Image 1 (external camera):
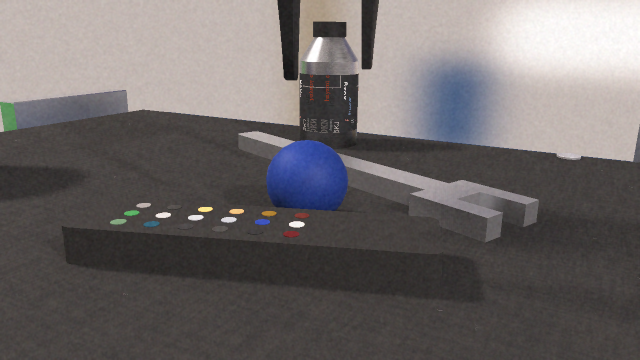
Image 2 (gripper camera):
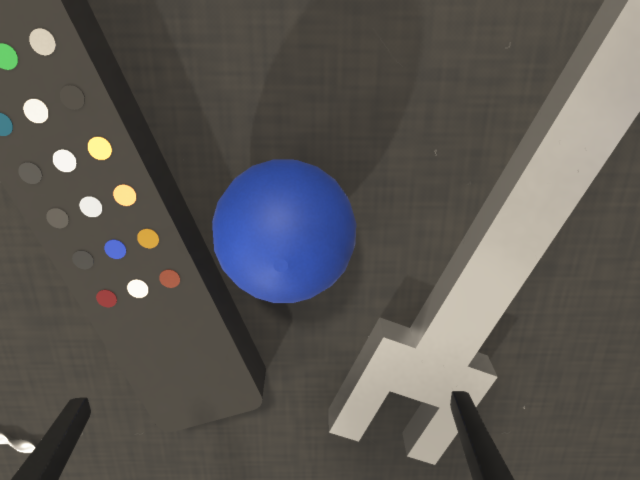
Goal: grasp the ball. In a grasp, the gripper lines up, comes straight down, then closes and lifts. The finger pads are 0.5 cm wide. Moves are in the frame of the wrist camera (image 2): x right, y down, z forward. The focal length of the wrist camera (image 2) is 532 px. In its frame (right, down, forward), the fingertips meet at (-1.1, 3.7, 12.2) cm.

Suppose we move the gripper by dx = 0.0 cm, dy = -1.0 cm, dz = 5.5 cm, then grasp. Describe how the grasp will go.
The fingers miss it, and close on air.

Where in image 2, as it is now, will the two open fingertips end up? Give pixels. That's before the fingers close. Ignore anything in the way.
(160, 325) and (409, 320)

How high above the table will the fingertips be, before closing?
2.8 cm
